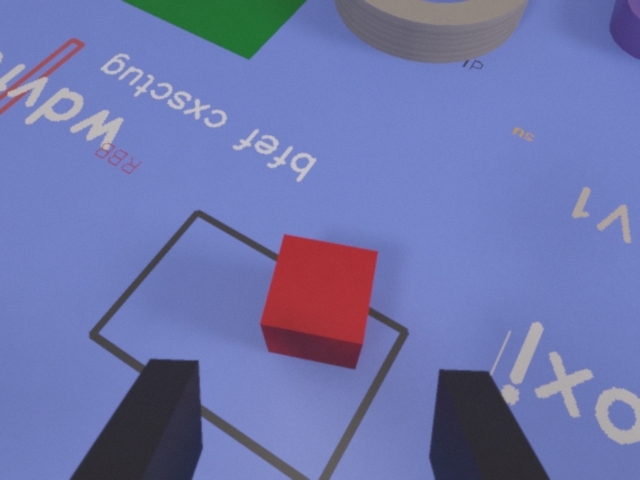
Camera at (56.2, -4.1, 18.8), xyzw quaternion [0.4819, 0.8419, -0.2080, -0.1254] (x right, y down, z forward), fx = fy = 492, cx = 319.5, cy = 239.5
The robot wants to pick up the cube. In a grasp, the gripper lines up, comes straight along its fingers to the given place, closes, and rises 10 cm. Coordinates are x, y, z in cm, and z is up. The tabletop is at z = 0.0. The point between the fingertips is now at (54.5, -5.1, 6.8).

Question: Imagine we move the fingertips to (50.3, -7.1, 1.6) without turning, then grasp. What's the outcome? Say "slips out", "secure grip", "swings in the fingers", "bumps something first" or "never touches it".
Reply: secure grip
